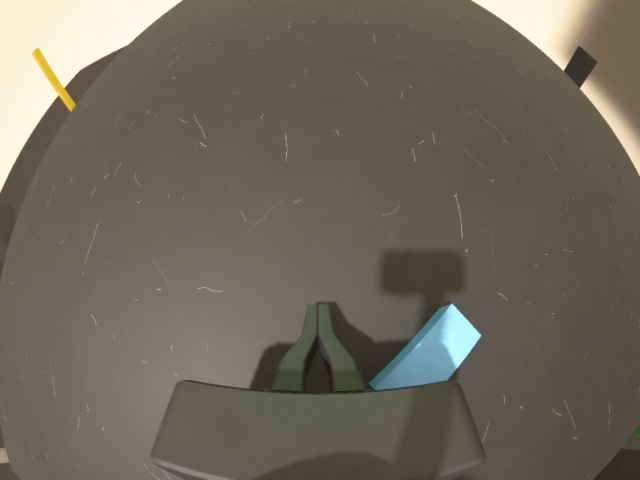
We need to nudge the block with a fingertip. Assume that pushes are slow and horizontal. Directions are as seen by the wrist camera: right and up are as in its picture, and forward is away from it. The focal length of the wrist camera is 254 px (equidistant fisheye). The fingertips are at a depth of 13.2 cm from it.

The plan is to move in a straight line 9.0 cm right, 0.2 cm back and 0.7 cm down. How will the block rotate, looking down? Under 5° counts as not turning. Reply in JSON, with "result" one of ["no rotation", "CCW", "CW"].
{"result": "CW"}

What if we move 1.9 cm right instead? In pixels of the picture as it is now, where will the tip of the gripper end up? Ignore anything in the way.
(354, 311)
